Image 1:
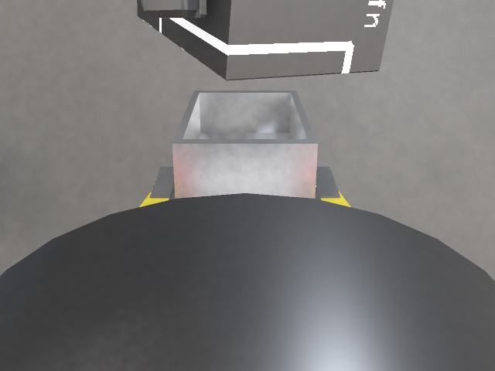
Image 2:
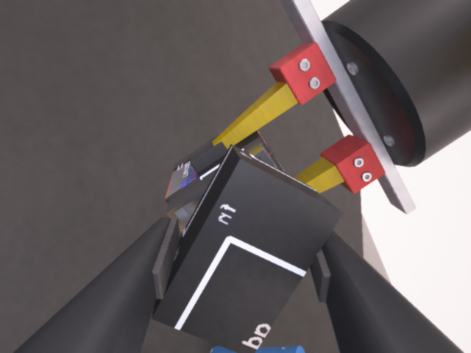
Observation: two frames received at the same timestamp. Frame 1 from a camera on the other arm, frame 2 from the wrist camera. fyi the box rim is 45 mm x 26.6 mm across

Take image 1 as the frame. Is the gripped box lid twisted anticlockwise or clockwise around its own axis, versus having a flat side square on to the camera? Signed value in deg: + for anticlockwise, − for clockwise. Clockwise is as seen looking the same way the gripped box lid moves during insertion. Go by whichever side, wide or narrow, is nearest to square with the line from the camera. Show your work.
Across its leading end, its midline runs from (173, 43) to (307, 39)
Square to the camera, that would run from (169, 34) to (319, 48)
So it's rolled about 27° anticlockwise
Final answer: 27
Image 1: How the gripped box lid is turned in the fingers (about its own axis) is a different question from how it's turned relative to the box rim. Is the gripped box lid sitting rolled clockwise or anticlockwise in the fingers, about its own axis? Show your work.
Across its leading end, its midline runs from (173, 43) to (307, 39)
Square in the fingers, that would run from (196, 52) to (283, 31)
So it's rolled about 29° clockwise
Final answer: clockwise
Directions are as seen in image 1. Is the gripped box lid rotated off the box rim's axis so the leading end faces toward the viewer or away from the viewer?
away
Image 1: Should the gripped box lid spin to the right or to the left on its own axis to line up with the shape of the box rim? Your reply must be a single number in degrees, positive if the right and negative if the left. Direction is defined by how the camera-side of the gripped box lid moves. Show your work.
Across its leading end, its midline runs from (173, 43) to (307, 39)
Matched to the box rim, that would run from (169, 34) to (318, 47)
So it's rolled about 27° to the right
Final answer: -27
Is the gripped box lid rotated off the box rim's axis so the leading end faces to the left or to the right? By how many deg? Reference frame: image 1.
left, 5 degrees
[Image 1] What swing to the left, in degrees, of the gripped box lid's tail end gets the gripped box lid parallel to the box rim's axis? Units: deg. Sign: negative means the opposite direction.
5
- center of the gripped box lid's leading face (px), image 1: (244, 41)
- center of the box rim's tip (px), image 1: (245, 112)
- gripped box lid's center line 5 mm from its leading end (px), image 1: (246, 17)
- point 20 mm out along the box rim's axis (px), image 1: (245, 18)
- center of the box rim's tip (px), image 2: (233, 207)
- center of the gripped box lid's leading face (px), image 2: (236, 228)
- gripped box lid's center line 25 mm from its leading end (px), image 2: (245, 264)
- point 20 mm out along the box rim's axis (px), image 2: (237, 235)
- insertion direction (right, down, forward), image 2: [-0.06, -0.35, 0.93]
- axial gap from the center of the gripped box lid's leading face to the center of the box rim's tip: 15.4 mm
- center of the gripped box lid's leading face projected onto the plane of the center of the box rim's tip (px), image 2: (233, 208)
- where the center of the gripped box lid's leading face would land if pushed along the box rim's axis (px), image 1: (244, 112)
